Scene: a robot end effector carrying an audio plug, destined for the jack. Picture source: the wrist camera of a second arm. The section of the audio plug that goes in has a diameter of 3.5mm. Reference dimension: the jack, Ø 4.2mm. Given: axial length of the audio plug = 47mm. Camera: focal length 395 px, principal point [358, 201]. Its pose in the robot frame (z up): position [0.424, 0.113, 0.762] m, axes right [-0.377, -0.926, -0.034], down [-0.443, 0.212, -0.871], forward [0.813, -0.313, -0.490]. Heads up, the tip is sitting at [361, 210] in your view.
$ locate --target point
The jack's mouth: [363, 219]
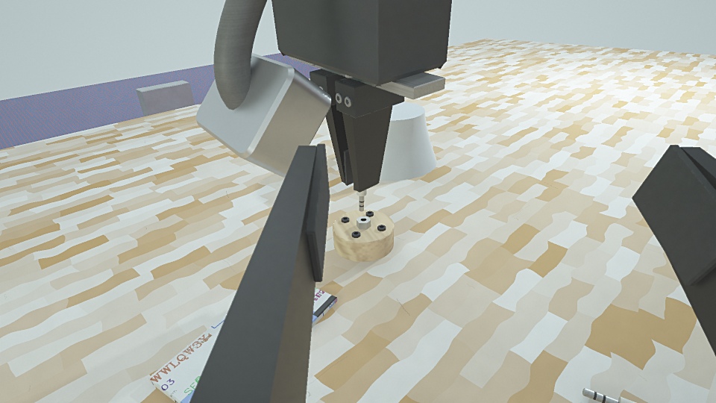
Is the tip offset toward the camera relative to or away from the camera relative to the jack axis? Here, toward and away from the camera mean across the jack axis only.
away
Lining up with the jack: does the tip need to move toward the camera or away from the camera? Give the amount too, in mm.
toward, 2.3 mm
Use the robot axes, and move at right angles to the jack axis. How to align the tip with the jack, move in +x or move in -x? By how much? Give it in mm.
-x, 2.6 mm
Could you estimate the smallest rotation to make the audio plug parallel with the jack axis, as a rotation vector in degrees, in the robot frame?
[-1, 3, 0]
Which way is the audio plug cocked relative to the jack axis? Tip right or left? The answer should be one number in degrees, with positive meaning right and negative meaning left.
-1.9
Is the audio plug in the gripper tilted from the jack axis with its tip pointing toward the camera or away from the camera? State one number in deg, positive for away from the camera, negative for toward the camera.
2.3
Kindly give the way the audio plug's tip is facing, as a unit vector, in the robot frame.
[0.05, 0.02, -1.00]
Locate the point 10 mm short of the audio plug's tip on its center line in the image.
[361, 198]
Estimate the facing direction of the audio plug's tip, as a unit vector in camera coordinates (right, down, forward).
[0.00, 0.85, 0.52]
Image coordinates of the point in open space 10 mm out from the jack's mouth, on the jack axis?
[363, 207]
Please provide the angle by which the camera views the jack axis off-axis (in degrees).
58.0°
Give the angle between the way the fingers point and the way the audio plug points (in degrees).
2.6°
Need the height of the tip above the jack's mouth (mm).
6.1 mm
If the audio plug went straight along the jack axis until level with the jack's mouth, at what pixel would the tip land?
[361, 218]
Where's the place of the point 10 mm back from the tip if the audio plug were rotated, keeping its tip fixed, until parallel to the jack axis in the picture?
[361, 198]
